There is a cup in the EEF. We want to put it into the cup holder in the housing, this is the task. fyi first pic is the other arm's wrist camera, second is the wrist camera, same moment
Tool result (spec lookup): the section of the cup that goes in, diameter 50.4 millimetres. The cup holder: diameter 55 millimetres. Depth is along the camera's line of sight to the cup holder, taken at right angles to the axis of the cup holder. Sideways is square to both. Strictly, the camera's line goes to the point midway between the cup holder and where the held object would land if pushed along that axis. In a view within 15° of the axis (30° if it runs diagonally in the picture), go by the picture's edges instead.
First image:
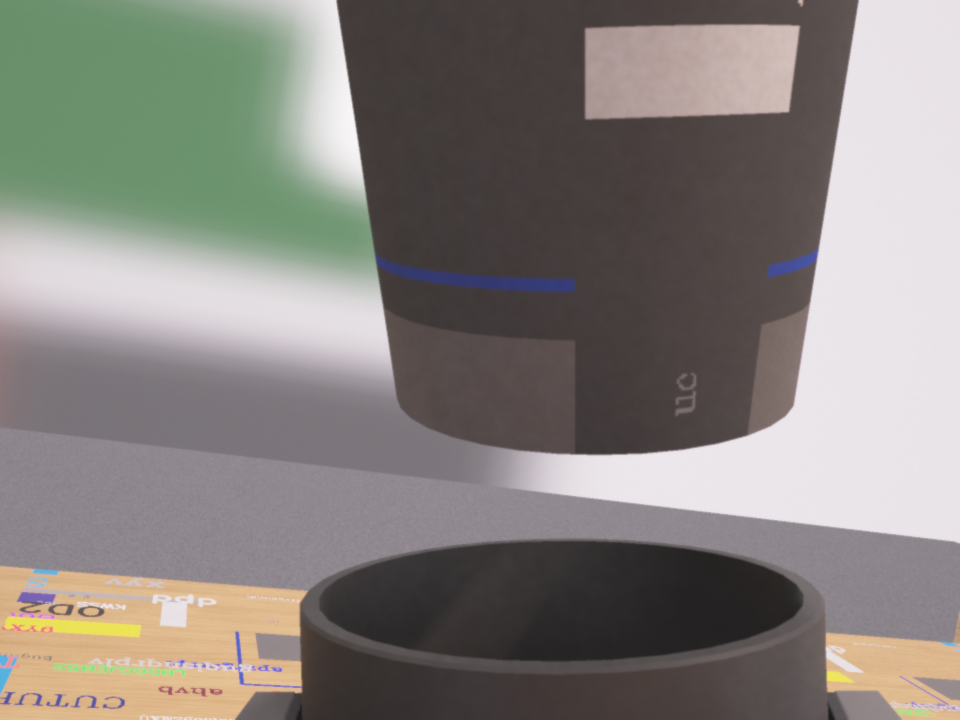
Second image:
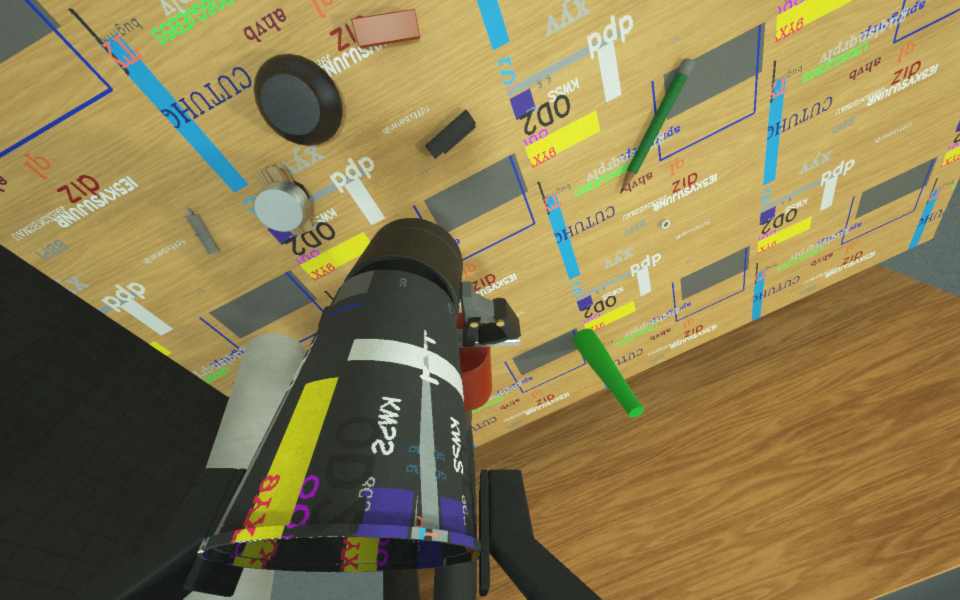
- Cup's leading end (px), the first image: [591, 386]
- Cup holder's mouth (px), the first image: [556, 586]
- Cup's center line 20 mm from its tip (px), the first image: [591, 232]
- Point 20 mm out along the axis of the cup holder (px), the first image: [551, 415]
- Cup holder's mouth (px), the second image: [400, 308]
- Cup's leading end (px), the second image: [396, 313]
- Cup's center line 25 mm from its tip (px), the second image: [387, 363]
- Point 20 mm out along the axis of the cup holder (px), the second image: [391, 333]
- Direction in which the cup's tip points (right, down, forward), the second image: [-0.03, -0.74, 0.68]
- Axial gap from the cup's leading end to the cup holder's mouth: 22.8 mm
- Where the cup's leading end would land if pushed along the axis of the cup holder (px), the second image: [405, 286]
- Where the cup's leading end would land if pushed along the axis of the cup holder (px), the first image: [596, 562]

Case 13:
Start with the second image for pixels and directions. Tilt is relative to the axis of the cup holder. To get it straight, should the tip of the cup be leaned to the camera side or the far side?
Lean it 13° to the far side.

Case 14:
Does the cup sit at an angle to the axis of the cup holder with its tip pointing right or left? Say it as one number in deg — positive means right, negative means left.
-7

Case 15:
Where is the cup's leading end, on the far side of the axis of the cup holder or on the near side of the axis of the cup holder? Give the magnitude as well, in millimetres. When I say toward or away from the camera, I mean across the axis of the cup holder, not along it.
13.9 mm to the near side
